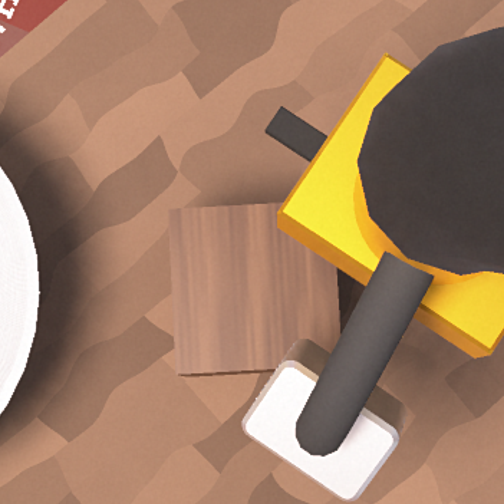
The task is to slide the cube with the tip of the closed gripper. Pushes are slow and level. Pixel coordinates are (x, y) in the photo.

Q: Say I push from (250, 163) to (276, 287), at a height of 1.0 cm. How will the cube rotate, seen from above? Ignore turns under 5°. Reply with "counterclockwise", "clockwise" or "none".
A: clockwise
